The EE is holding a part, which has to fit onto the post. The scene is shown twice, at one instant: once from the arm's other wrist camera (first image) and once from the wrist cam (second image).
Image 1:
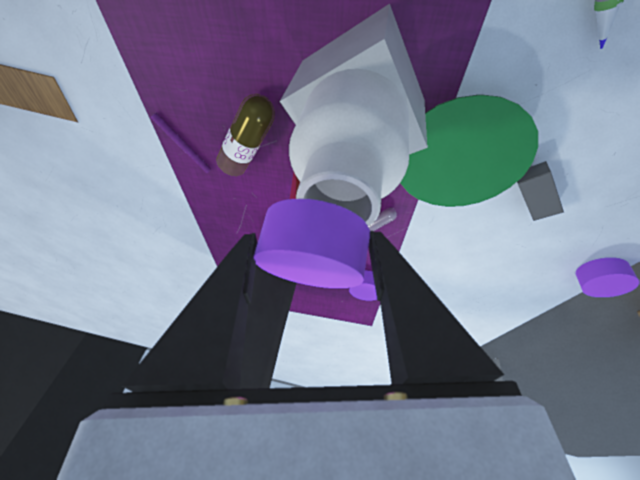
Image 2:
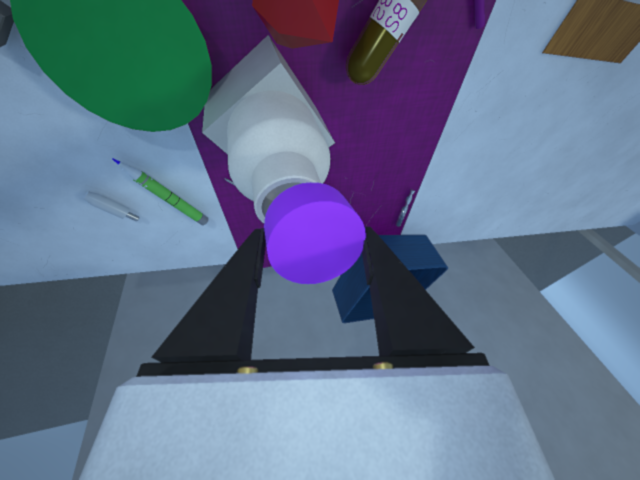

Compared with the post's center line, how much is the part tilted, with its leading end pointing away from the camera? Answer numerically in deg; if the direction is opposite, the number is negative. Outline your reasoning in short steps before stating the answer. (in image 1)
If it were straight, the part would be seen about 49° from end-on
It's seen about 65° from end-on
Its tail end leans 65 - 49 = 16° away from the camera, so its leading end points toward the camera
Answer: -16
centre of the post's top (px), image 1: (337, 206)
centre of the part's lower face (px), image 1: (317, 226)
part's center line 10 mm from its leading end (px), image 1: (312, 250)
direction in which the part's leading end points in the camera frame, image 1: [0.19, -0.91, 0.38]
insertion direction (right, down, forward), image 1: [0.18, -0.76, 0.62]
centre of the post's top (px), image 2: (291, 206)
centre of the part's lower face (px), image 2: (308, 223)
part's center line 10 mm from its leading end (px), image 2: (313, 235)
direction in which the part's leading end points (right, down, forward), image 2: [-0.24, -0.54, 0.81]
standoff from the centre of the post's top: 12.1 mm
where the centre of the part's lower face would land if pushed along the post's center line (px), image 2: (303, 205)
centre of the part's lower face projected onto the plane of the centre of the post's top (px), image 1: (323, 203)
